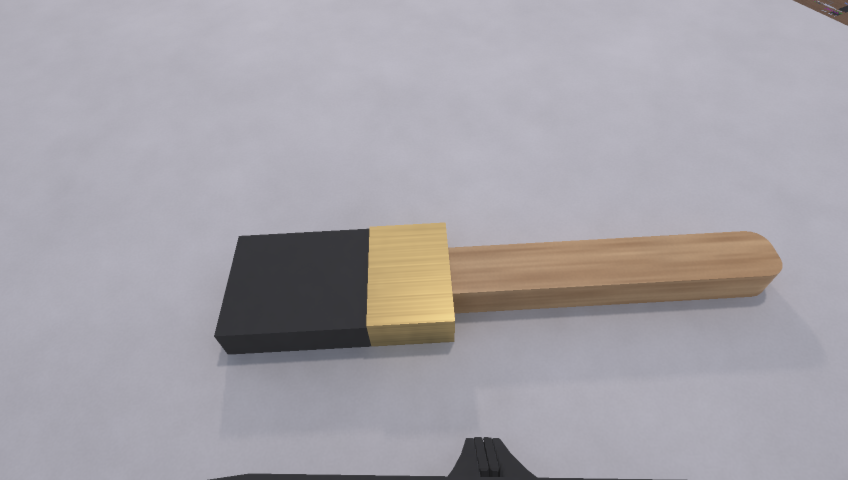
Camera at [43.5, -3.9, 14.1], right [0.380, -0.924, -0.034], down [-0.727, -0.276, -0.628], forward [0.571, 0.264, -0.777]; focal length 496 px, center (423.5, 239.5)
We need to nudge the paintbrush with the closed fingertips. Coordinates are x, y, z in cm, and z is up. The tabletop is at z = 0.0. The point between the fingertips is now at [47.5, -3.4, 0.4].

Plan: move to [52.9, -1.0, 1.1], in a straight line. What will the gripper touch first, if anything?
The paintbrush
